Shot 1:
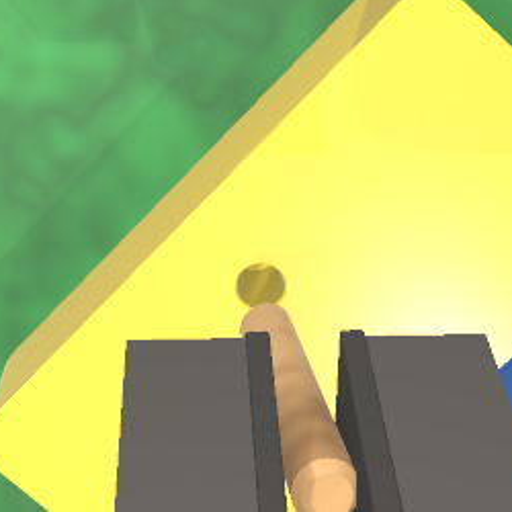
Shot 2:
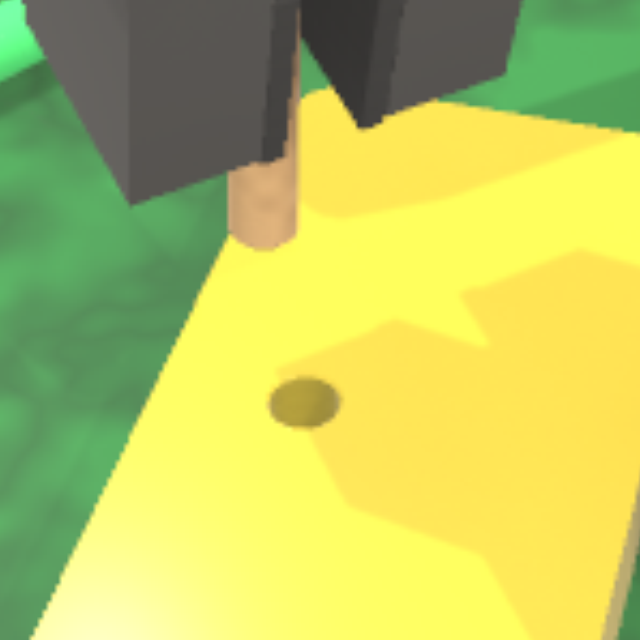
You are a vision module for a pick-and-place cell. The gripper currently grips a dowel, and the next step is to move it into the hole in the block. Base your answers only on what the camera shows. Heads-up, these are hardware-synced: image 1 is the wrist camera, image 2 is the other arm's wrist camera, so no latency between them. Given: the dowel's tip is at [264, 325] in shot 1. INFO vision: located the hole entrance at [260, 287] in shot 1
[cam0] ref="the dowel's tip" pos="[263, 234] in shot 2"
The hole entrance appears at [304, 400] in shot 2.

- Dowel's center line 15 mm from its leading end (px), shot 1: [292, 400]
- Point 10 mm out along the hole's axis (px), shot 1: [266, 330]
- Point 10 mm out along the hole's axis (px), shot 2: [298, 318]
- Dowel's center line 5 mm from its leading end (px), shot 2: [263, 184]
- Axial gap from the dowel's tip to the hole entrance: 16.2 mm
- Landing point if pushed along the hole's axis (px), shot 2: [275, 372]
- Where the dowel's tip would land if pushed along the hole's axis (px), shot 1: [255, 255]

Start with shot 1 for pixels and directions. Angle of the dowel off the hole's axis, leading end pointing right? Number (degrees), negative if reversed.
-6

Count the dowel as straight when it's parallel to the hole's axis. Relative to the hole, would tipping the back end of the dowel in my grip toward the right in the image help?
No

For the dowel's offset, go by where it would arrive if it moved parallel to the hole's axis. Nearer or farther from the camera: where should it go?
farther

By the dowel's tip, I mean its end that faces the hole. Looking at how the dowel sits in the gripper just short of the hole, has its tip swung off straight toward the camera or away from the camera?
Its tip has swung 3° away from the camera.

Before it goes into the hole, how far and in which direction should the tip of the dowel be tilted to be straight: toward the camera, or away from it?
3° toward the camera

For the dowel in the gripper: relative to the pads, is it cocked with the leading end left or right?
Left

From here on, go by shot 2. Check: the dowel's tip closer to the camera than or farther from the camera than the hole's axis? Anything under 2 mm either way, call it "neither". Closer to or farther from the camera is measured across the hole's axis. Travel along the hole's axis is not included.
Farther

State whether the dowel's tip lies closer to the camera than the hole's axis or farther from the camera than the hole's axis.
Farther
